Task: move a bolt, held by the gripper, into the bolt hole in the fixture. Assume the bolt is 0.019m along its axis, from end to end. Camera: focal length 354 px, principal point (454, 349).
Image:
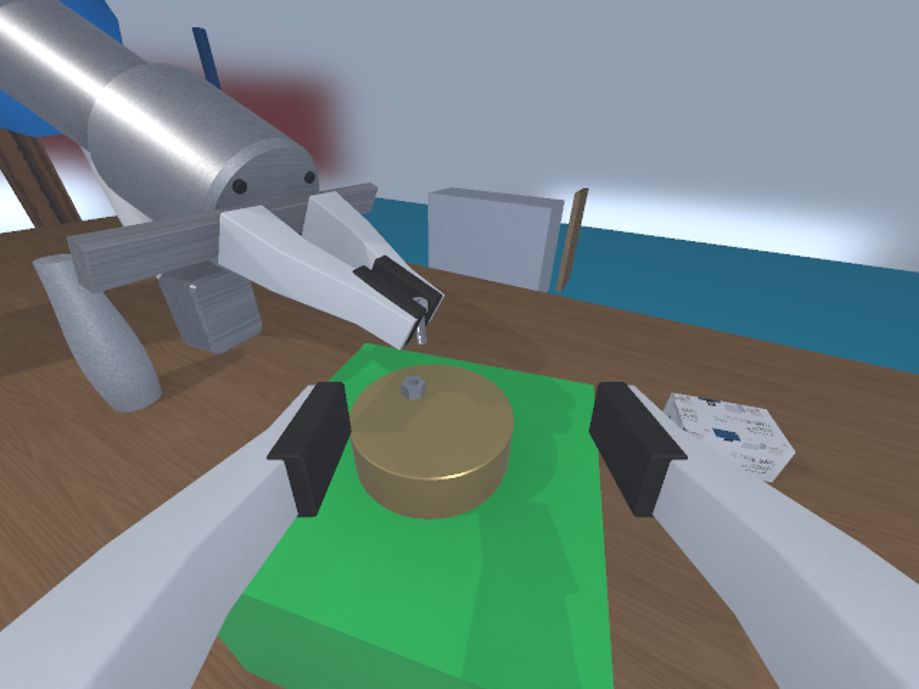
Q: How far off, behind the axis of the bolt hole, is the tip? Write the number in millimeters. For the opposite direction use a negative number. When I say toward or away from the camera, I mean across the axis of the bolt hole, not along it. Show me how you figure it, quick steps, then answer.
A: Tip at (421, 342), bolt hole at (413, 382)
Gap along the axis ≈ 22.7 mm
Pushed straight in, it lands at (423, 384)
Its miss has a component of 2.9 px toward the viewer
Scale that way ≈ 1.36 px/mm
Offset = 2.9 / 1.36 = 2.1 mm
Final answer: -2.1
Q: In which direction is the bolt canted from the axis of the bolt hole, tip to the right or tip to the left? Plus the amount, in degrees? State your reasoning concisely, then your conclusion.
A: Tip at (421, 342)
10 mm back along its center line: (419, 322)
If it were straight, that would be at (421, 320)
The difference has a component of 1.6 px to the left
At about 2.5 px/mm, that's 1.6 / 2.5 = 0.6 mm
Its top leans asin(0.6 / 10) = 3° that way, so its tip points to the right
Final answer: 3° right
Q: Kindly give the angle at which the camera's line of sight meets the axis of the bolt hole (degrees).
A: 52
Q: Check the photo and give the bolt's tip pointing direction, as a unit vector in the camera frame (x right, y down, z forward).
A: [0.03, 0.79, 0.61]
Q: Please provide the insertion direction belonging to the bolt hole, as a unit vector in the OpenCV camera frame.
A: [-0.03, 0.84, 0.54]
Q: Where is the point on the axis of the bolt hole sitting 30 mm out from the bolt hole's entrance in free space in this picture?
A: (410, 324)
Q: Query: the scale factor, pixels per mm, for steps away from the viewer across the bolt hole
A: 1.3
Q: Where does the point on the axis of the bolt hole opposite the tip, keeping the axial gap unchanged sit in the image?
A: (411, 339)
